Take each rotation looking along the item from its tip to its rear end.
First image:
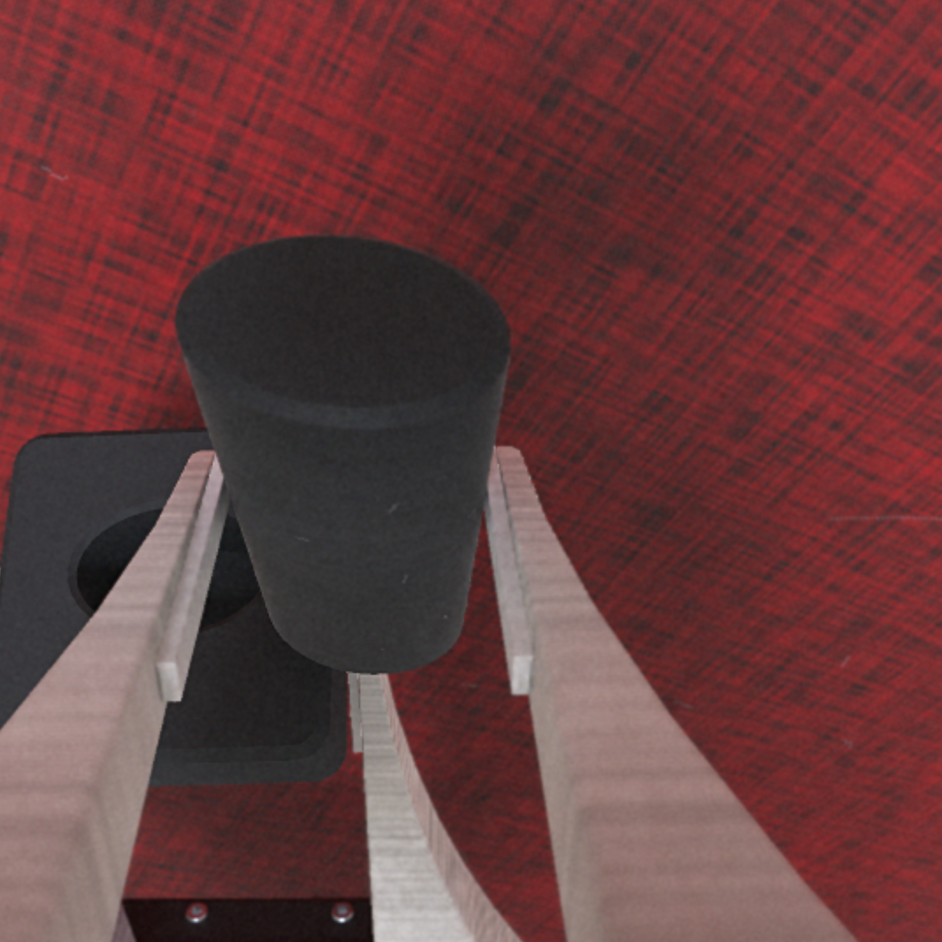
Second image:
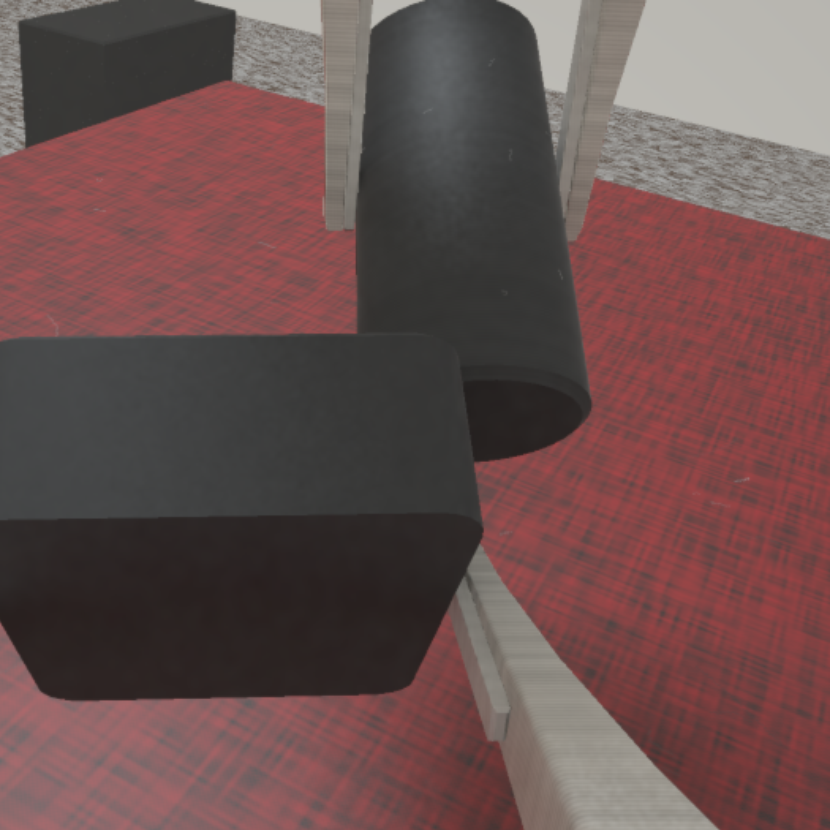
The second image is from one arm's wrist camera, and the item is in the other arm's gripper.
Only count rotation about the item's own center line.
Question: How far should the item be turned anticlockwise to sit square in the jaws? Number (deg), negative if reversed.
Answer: -9.3
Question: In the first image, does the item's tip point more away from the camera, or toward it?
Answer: Away
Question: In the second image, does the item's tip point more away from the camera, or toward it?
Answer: Toward
